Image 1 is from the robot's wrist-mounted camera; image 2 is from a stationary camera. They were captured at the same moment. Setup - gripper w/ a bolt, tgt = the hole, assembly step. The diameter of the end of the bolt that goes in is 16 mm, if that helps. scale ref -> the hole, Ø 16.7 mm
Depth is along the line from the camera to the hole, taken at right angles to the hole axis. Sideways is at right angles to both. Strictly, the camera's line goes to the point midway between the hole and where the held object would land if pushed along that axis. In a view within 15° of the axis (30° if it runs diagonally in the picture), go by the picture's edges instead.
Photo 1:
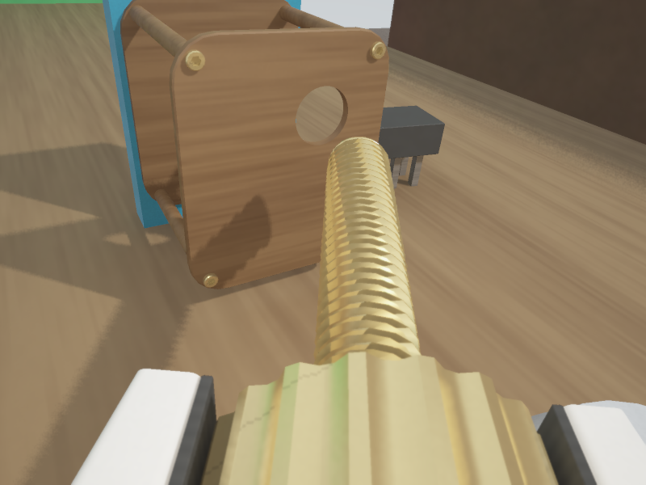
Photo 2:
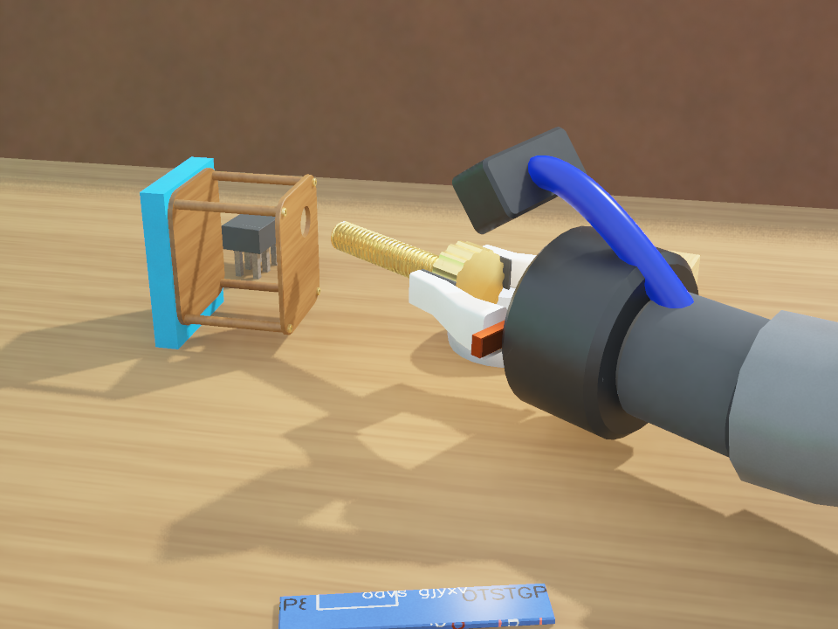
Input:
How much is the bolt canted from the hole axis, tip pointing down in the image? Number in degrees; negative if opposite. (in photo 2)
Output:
-11.9

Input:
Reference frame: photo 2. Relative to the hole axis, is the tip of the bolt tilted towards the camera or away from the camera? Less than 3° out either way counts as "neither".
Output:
away

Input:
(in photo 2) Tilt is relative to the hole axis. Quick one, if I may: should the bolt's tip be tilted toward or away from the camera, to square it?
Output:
Toward

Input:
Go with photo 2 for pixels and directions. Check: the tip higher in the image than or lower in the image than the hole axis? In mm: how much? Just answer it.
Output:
lower, 6 mm

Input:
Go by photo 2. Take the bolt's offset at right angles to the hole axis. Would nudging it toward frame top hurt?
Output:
No

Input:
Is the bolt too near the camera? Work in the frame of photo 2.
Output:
No
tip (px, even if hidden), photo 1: (358, 164)
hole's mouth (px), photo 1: (322, 116)
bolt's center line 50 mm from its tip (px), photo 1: (364, 293)
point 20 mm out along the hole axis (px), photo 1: (362, 143)
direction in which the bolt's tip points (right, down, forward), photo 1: [0.04, -0.58, 0.82]
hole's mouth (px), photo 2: (305, 221)
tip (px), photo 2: (341, 235)
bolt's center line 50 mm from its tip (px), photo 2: (409, 261)
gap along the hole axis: 19 mm
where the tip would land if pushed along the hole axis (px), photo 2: (306, 232)
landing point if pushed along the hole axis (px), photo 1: (321, 136)
